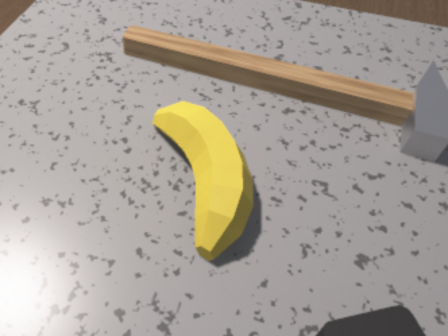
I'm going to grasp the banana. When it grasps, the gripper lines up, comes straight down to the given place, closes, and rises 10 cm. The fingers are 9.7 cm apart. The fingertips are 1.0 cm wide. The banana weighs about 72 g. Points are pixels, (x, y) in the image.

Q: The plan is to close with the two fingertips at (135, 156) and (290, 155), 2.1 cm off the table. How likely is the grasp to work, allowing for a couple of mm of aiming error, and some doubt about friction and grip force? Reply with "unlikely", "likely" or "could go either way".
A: could go either way
